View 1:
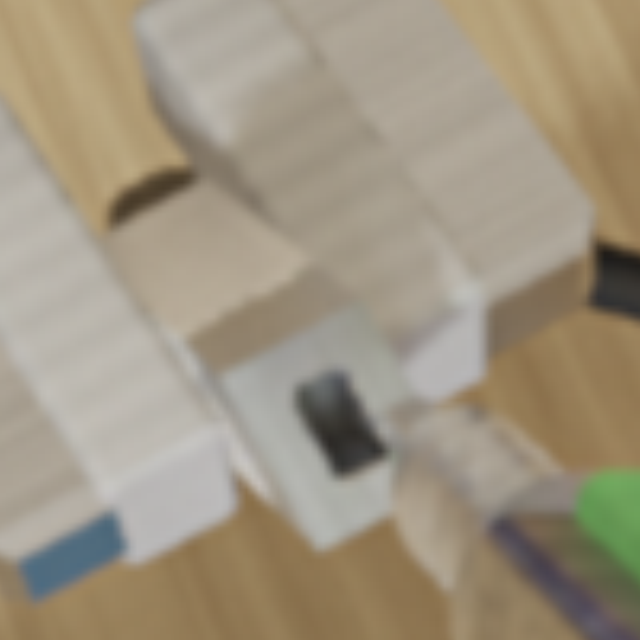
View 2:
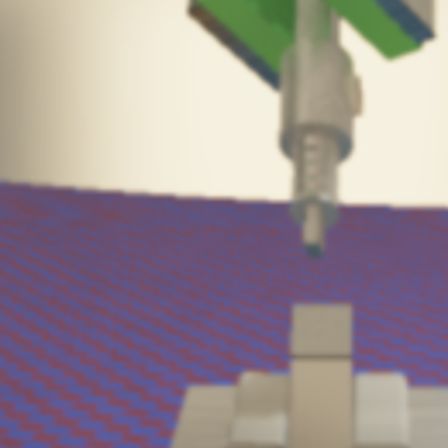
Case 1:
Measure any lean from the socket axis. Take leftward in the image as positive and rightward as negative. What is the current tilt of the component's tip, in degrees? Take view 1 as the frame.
5°
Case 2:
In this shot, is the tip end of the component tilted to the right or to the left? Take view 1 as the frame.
It's tilted to the left.
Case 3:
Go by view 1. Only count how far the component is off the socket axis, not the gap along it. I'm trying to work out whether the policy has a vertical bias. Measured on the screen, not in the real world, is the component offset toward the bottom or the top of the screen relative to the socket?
Top
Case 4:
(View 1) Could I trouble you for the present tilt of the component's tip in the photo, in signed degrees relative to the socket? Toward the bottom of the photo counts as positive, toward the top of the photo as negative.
-8°
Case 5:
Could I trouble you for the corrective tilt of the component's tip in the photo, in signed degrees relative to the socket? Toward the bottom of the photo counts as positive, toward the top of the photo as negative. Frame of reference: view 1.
+8°
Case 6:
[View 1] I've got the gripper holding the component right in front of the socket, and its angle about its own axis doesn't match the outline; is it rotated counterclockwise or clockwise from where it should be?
It's rotated 7° clockwise from where it should be.
